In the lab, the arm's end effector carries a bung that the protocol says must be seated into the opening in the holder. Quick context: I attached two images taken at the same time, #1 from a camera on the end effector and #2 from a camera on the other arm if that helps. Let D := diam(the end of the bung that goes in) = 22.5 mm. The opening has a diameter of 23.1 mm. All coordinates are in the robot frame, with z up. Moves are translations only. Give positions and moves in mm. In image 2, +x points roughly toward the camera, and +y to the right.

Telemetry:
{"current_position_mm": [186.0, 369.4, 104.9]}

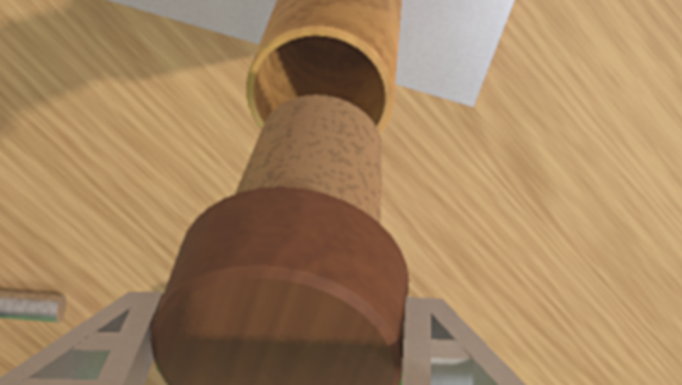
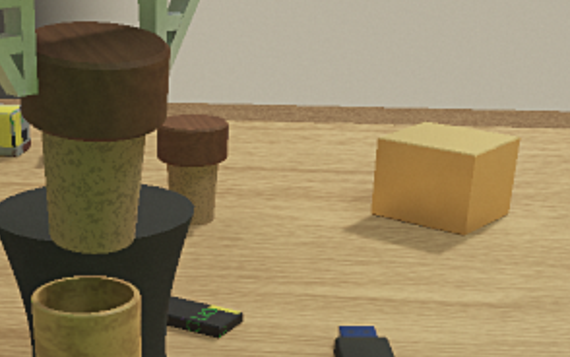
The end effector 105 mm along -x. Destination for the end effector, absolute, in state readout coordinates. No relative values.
[81.0, 369.4, 104.9]
